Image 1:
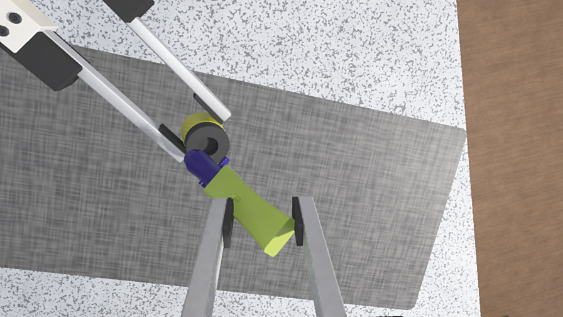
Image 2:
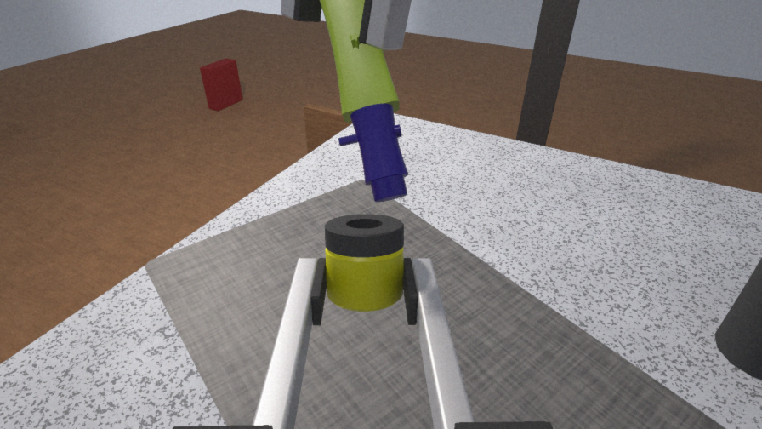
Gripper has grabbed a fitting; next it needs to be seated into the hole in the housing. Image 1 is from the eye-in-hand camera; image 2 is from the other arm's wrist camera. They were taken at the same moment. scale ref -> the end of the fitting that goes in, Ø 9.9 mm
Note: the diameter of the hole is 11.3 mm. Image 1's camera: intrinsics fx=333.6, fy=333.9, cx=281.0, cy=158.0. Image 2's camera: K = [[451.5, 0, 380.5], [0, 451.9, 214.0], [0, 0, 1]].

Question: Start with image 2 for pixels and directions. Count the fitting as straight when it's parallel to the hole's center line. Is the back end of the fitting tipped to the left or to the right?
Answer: left
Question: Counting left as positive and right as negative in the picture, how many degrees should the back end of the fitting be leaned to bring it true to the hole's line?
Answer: -13°
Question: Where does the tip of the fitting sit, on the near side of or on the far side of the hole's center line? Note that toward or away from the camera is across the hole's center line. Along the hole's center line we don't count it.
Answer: near side
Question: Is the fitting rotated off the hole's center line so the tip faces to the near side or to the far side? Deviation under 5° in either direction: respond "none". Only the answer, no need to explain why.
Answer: near side
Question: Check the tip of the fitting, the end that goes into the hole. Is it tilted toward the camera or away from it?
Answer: Toward the camera
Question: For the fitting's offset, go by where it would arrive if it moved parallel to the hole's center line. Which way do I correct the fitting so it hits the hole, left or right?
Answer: left
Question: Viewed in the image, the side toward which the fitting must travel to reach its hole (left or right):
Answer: Left
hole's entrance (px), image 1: (208, 146)
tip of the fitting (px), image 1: (192, 157)
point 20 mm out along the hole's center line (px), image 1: (215, 163)
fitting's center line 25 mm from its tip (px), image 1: (219, 181)
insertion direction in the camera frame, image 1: [-0.36, -0.45, 0.82]
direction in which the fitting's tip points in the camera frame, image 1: [-0.67, -0.46, 0.59]
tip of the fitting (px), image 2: (391, 198)
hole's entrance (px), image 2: (364, 223)
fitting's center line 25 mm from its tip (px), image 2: (372, 115)
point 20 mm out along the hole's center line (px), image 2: (363, 158)
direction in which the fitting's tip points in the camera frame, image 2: [0.22, 0.97, -0.07]
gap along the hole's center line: 9 mm
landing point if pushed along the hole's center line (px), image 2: (391, 228)
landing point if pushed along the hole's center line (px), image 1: (189, 149)
